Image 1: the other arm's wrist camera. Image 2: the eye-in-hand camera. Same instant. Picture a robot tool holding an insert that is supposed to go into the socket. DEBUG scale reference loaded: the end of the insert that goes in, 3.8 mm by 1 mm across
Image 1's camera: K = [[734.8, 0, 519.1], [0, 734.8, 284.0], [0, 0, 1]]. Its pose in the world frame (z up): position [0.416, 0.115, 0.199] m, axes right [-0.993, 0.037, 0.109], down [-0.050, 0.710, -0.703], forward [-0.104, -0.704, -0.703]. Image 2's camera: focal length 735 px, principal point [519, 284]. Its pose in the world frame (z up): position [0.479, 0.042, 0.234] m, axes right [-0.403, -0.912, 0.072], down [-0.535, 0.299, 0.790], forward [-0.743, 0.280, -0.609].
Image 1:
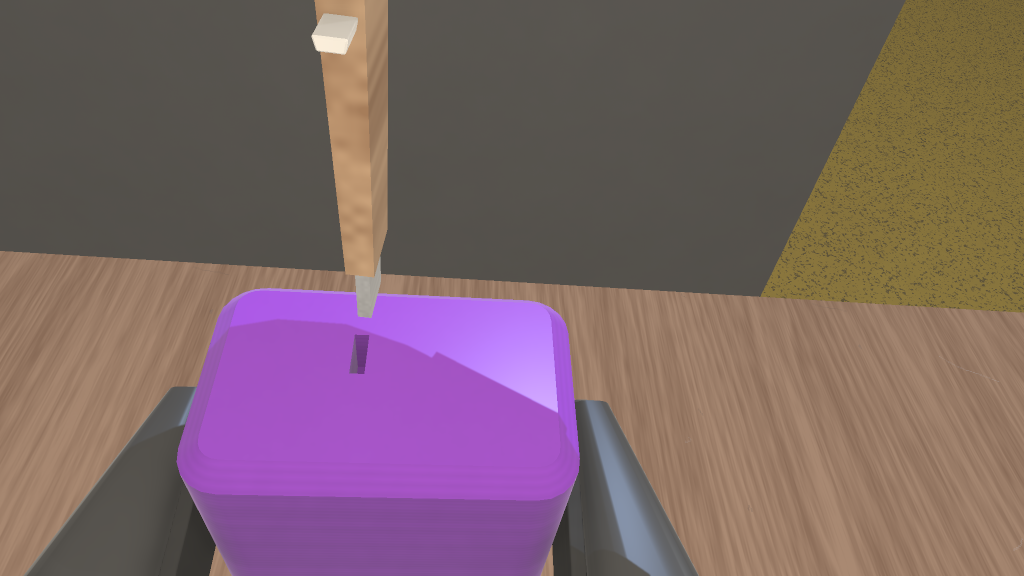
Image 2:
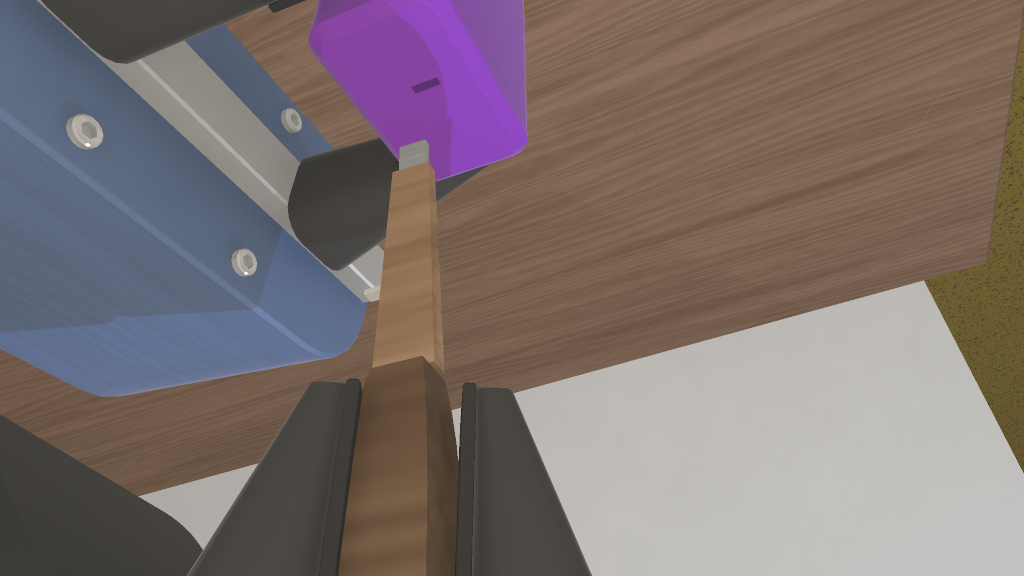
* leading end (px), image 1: [369, 299]
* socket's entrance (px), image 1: [359, 353]
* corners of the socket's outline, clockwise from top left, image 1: [354, 334], [369, 335], [364, 373], [349, 373]
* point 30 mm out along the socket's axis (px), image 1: [331, 43]
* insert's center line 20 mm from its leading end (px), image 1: [357, 55]
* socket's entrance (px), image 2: [425, 85]
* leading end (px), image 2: [414, 145]
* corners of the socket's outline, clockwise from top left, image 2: [410, 87], [436, 77], [441, 83], [415, 93]
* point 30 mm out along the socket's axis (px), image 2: [409, 253]
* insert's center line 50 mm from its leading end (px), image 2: [404, 509]
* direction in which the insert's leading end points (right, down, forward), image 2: [-0.07, -0.79, 0.61]
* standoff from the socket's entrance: 9.8 mm
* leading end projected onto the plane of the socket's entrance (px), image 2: [419, 97]
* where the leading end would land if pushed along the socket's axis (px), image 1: [374, 372]
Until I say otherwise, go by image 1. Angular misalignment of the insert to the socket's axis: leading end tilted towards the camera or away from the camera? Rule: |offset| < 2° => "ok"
towards
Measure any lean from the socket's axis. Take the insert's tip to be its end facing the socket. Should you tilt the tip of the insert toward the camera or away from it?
away
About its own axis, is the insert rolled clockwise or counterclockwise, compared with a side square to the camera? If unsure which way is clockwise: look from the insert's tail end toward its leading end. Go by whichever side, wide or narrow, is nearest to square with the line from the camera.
clockwise
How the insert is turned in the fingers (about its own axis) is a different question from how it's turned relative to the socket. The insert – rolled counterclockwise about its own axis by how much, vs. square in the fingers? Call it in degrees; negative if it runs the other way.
24
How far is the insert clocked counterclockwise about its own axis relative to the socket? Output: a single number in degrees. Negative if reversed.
-5
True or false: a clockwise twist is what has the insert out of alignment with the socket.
True
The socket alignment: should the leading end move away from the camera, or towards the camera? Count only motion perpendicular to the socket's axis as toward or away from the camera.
away
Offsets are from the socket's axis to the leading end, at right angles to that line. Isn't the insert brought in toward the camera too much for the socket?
Yes
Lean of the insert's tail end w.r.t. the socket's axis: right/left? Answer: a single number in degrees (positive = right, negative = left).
1
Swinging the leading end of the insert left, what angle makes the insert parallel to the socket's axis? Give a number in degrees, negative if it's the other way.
-1
